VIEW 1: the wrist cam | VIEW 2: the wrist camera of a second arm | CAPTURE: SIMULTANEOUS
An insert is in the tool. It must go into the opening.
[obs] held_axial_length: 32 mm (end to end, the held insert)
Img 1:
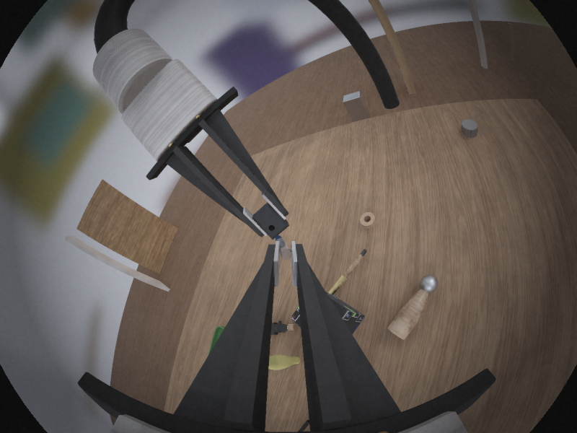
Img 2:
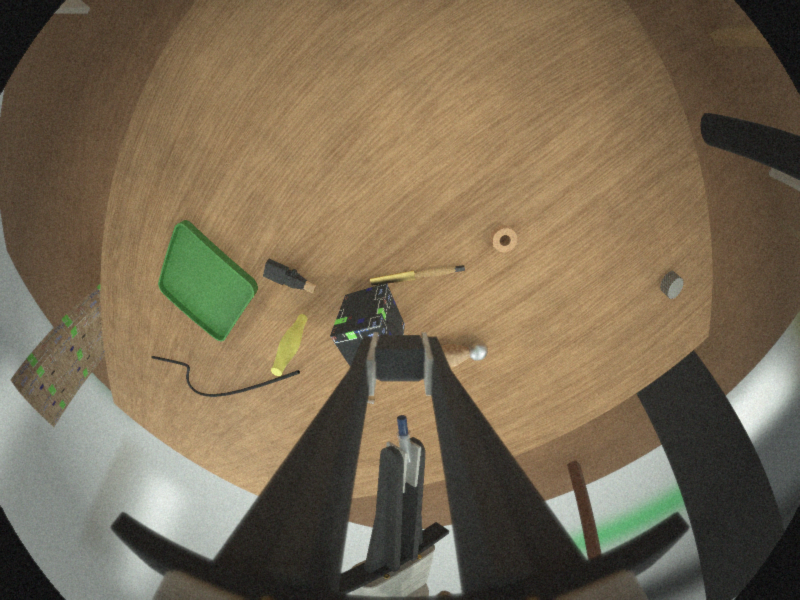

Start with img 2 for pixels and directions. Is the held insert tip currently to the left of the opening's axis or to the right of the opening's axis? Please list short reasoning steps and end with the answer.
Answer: Tip at [401, 417], opening at [394, 369]
Gap along the axis ≈ 30.2 mm
Pushed straight in, it lands at [401, 367]
Its miss has a component of 7.6 px right
Scale that way ≈ 1.93 px/mm
Offset = 7.6 / 1.93 = 3.9 mm
=> right

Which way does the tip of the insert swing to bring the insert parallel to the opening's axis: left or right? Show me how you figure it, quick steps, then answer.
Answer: Tip at [401, 417]
20 mm back along its center line: [404, 444]
If it were straight, that would be at [401, 446]
The difference has a component of 3.3 px right
At about 1.71 px/mm, that's 3.3 / 1.71 = 1.9 mm
Its rear end leans asin(1.9 / 20) = 5° that way, so its tip points left
=> right

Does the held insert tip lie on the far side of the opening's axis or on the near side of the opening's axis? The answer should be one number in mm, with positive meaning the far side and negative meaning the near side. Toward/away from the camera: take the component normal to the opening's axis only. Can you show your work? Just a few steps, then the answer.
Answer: Img 2: tip at [401, 417], opening at [394, 369]
Img 1: tip at [278, 238], opening at [271, 228]
Let g be the gap along the axis, d the offset away from img 2's camera, and s the offset to the right in img 2
s ≈ 3.9 mm
In img 2 it looks 27.5 mm out along the axis: 0.94 g - 0.33 d = 27.5
In img 1 it looks 8.5 mm out along the axis: 0.28 g + 0.73 d - 0.62 s = 8.5
Solving: g = 30.4 mm, d = 3.3 mm
=> 3.3
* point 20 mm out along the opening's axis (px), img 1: [271, 234]
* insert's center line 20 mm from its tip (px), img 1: [283, 247]
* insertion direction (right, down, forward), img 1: [-0.09, -0.22, 0.97]
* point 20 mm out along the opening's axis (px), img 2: [394, 404]
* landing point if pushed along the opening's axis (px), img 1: [277, 227]
